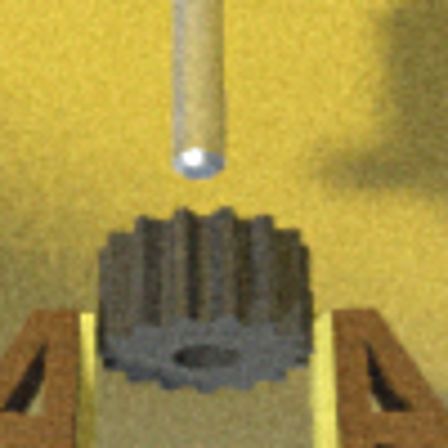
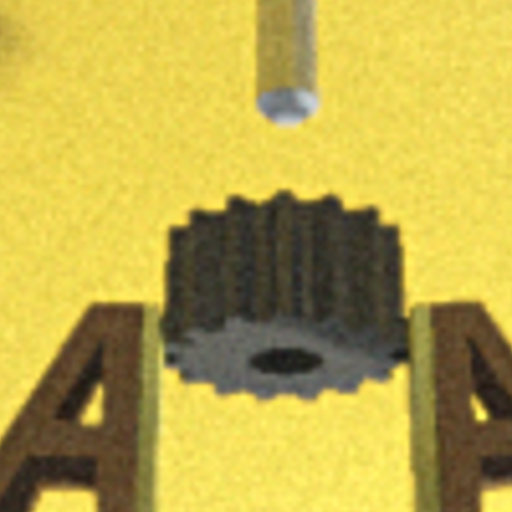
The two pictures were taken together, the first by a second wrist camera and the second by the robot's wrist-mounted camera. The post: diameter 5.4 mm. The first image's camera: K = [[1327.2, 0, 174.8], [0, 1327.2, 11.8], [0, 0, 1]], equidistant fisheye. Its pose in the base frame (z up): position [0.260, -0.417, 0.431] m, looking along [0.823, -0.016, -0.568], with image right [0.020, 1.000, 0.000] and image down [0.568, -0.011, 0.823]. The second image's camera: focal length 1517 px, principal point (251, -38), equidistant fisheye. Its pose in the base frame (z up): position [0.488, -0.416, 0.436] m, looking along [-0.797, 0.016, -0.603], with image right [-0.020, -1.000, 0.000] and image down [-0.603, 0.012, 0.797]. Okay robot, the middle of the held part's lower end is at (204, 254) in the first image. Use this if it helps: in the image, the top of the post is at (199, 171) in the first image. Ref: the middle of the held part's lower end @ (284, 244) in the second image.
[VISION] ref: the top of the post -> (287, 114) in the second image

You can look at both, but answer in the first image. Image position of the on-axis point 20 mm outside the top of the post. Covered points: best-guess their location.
(201, 359)

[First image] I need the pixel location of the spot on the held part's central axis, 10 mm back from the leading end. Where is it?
(205, 352)

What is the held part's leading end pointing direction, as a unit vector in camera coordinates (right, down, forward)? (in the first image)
[0.00, -0.81, 0.59]

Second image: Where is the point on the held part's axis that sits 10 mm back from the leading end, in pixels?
(285, 356)

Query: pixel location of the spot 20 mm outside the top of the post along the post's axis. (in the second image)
(290, 331)

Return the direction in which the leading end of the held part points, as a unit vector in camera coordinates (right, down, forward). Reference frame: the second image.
[0.00, -0.81, 0.59]

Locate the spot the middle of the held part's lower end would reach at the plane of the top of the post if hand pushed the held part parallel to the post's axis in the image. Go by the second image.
(283, 134)

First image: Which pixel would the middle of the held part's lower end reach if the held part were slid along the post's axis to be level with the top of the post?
(203, 155)

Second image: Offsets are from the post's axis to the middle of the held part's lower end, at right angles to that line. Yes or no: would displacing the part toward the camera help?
Yes

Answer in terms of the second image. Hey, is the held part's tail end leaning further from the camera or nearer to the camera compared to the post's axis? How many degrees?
Further, 1°

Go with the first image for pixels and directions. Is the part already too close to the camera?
Yes

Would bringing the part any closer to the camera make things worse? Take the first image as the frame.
Yes
